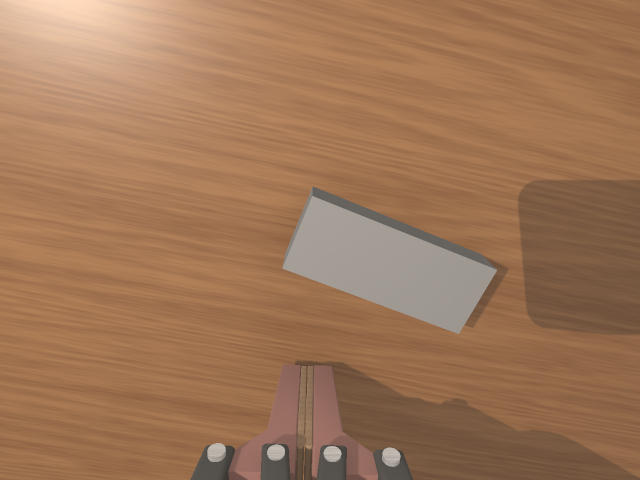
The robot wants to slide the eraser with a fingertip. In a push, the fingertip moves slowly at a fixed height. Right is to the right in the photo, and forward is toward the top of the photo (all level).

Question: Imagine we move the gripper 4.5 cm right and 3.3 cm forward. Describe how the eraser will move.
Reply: It slides, and turns counterclockwise by about 25° (seen from above).

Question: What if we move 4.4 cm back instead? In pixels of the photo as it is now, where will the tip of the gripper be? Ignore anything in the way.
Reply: (308, 475)
